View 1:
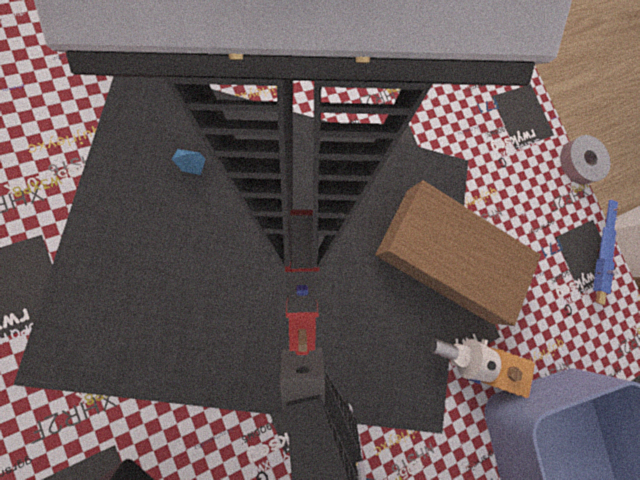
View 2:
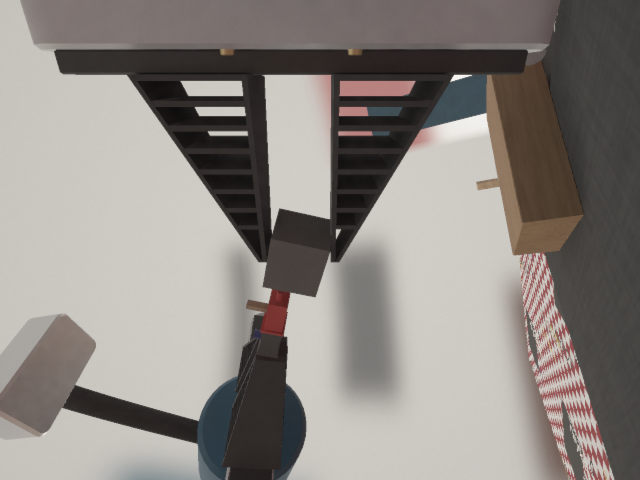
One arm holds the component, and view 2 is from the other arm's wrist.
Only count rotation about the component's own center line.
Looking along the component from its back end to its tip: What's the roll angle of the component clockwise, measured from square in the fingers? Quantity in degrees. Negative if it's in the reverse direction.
-5
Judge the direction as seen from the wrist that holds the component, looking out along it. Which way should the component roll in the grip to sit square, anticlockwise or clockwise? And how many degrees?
5° clockwise
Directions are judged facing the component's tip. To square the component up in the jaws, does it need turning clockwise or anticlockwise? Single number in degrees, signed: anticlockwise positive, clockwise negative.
5
